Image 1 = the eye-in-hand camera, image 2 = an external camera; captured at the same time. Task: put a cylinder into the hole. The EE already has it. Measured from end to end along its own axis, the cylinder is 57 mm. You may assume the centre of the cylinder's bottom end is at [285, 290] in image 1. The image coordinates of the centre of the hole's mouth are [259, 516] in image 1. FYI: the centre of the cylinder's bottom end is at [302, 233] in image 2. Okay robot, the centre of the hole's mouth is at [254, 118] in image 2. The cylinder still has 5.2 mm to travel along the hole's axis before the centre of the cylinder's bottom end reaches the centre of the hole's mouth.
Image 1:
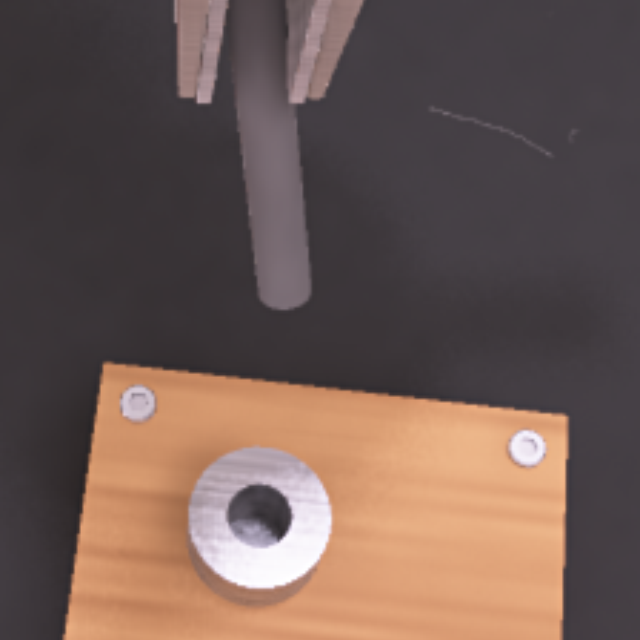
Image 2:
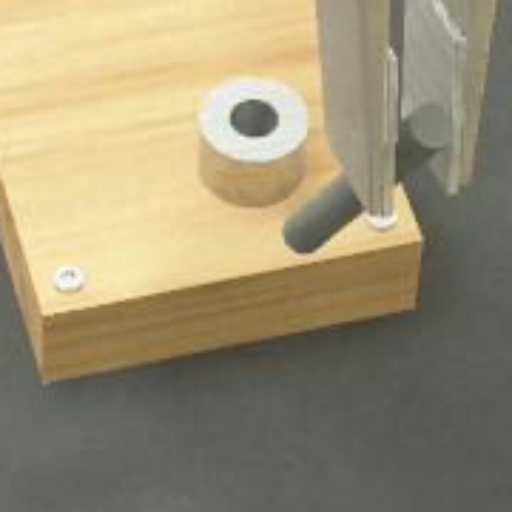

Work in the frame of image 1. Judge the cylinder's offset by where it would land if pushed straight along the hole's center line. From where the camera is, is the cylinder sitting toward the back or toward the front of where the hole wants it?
back
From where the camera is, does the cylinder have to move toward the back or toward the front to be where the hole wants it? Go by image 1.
front
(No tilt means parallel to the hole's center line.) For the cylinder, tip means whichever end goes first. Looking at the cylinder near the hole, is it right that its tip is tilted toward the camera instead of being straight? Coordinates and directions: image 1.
Yes
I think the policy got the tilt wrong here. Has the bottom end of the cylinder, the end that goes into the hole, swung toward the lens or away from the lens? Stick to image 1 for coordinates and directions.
toward
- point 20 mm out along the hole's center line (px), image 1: [268, 473]
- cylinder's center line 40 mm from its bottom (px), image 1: [258, 32]
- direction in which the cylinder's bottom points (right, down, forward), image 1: [0.12, 0.74, 0.66]
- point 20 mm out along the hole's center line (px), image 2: [259, 38]
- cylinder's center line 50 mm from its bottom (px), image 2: [414, 140]
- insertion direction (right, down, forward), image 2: [-0.05, 0.64, 0.77]
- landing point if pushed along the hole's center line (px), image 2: [301, 253]
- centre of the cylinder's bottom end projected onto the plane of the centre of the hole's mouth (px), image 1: [282, 305]
